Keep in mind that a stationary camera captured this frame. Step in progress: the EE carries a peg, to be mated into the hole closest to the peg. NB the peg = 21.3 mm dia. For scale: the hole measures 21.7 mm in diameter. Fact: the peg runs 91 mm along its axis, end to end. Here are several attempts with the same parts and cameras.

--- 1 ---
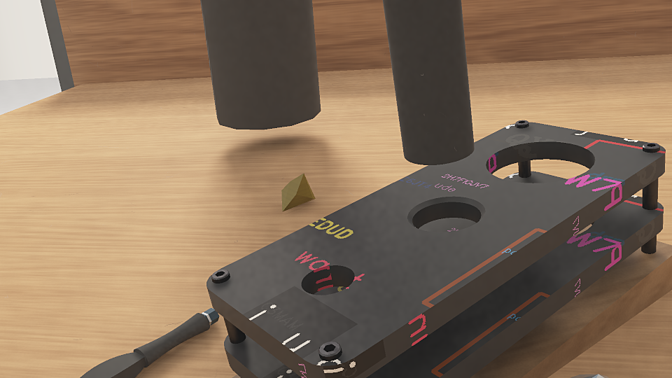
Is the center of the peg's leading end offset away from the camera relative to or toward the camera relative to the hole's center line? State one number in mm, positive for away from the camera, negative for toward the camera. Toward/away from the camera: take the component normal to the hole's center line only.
0

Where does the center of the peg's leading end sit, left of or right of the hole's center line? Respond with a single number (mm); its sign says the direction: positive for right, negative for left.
0
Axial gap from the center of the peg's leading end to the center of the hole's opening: 21 mm

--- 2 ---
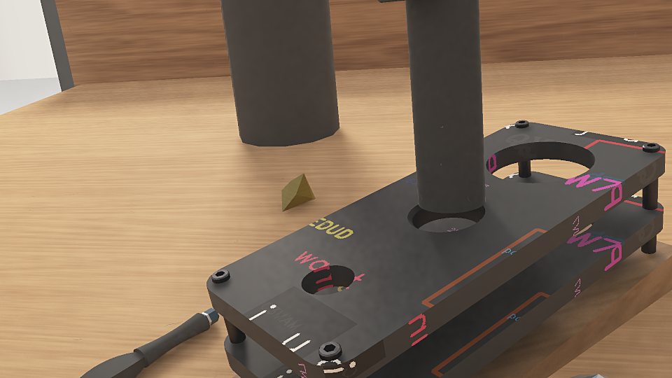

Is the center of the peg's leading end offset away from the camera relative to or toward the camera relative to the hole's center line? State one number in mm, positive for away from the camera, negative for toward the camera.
4

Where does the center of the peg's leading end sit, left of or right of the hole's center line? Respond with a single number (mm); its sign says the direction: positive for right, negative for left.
2
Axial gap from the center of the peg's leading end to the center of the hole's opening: 2 mm

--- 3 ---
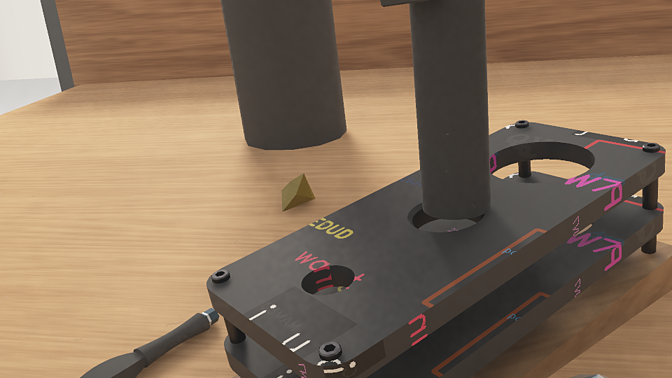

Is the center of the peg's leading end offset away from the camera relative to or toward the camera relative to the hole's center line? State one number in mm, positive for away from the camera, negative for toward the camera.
2

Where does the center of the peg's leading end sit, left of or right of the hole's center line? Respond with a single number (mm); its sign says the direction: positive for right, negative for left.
4
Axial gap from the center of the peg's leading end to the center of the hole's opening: 1 mm

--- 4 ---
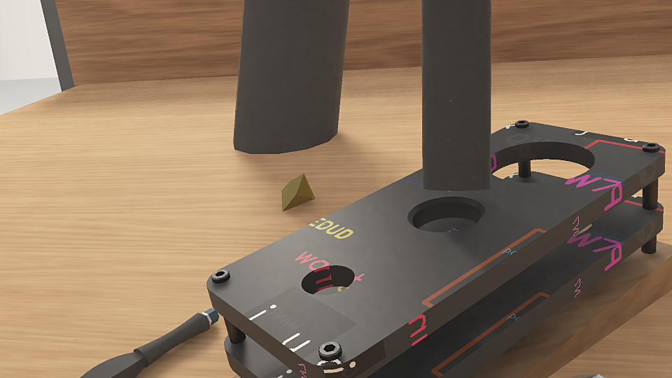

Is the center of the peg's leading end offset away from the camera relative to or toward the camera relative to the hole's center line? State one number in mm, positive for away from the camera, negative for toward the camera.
4

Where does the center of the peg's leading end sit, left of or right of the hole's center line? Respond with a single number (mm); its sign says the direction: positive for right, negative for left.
4
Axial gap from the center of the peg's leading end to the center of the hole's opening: 7 mm

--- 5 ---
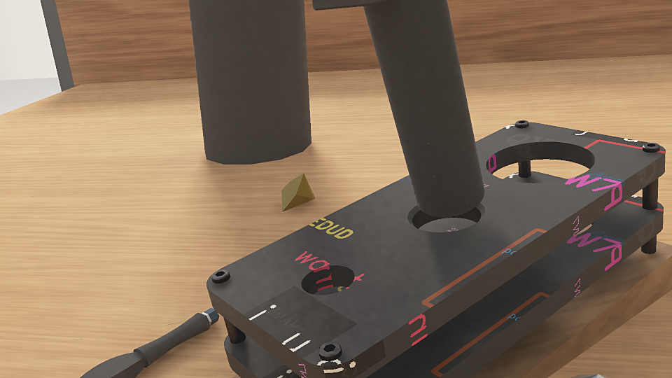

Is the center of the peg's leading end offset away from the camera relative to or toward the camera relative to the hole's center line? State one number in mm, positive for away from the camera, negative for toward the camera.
0

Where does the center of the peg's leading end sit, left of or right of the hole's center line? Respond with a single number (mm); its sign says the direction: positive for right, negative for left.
2
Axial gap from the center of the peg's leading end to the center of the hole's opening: 6 mm

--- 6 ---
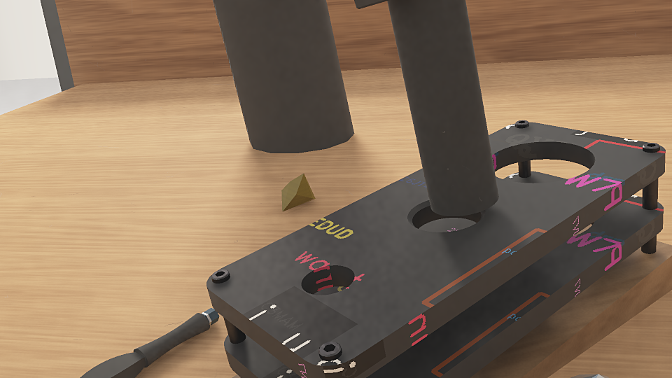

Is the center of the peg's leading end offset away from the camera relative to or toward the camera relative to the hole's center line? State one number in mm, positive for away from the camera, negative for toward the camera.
1

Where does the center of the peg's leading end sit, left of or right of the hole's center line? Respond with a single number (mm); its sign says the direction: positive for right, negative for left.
6
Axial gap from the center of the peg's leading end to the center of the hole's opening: 3 mm

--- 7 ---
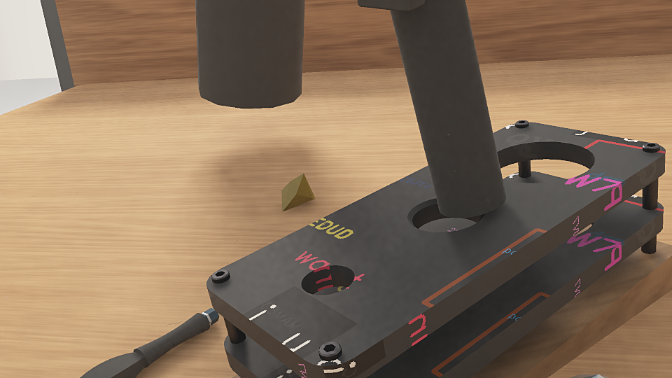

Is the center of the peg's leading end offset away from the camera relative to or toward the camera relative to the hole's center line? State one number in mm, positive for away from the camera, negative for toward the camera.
3

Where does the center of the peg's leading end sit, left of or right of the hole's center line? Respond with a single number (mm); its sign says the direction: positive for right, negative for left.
9
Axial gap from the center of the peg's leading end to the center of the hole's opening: 1 mm

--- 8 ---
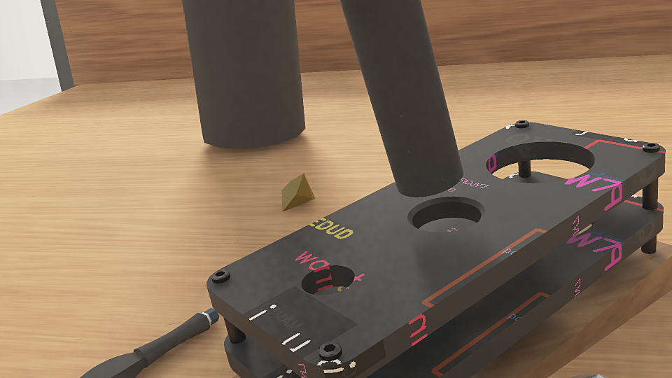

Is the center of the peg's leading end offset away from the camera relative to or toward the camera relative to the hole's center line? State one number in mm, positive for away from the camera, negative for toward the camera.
2

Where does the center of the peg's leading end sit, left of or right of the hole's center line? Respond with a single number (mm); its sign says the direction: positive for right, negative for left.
-4
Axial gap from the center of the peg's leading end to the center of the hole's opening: 12 mm
